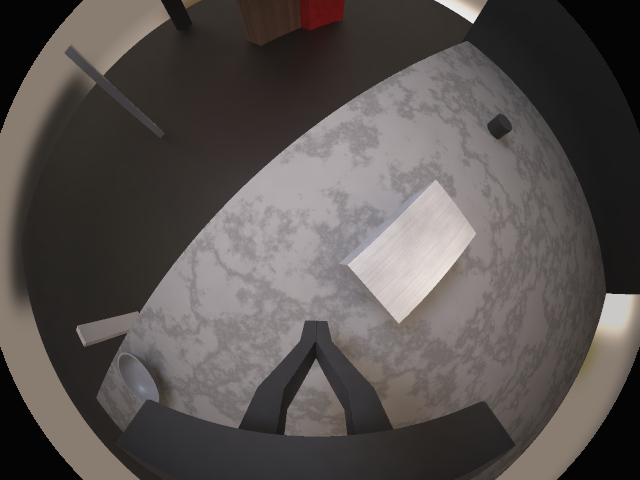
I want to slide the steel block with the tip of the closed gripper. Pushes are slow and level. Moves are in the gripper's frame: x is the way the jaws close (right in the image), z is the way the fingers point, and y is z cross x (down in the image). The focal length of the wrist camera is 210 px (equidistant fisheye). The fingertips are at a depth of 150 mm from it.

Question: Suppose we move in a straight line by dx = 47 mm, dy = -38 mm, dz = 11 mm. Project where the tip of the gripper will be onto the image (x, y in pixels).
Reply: [377, 278]

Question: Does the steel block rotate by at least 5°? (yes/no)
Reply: no

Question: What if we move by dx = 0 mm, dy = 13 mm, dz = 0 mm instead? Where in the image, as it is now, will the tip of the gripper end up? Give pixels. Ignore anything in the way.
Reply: [316, 342]

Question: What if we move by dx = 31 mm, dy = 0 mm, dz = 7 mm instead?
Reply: [354, 324]
